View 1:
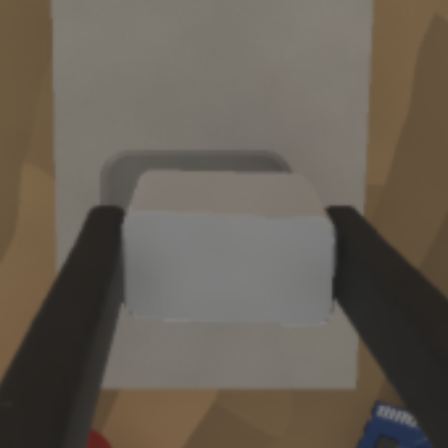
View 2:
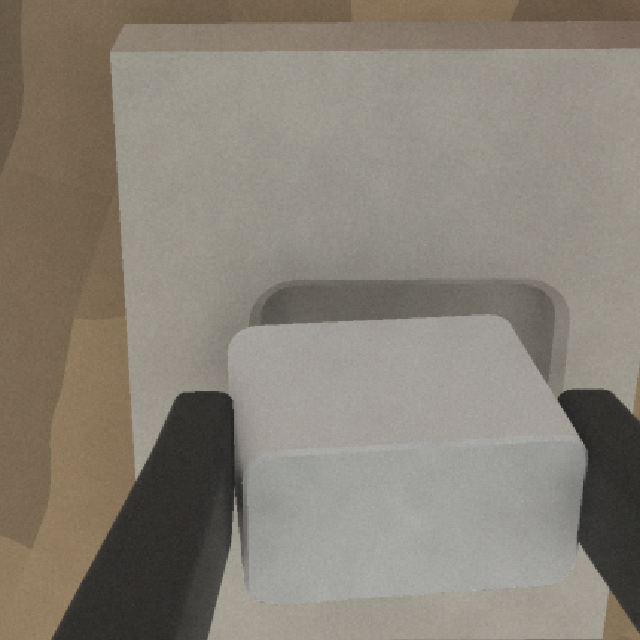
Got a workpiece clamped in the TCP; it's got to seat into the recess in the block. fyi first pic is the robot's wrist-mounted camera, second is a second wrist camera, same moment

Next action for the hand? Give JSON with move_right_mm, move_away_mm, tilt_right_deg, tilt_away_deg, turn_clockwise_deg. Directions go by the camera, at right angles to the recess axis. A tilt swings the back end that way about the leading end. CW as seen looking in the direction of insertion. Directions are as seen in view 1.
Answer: {"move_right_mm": -6.7, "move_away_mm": -2.3, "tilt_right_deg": 5, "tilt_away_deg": 1, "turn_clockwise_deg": 0}
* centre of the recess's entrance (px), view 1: (195, 206)
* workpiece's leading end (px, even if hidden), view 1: (223, 216)
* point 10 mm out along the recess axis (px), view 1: (198, 218)
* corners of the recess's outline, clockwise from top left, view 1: (106, 157), (285, 157), (282, 254), (107, 254)
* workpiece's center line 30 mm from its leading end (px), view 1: (226, 260)
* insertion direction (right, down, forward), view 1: [0.00, -0.13, 0.99]
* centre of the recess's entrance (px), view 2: (407, 364)
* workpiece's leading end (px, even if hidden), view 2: (370, 386)
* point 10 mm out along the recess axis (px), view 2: (414, 396)
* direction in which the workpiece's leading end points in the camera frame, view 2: [-0.09, -0.36, 0.93]
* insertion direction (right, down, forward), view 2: [0.00, -0.36, 0.93]
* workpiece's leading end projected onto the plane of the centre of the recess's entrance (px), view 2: (366, 363)
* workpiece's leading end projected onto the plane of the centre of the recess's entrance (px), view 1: (220, 207)
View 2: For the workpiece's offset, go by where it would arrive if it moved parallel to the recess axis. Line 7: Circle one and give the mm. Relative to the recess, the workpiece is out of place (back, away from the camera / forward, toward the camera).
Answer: Forward, toward the camera, 1.8 mm
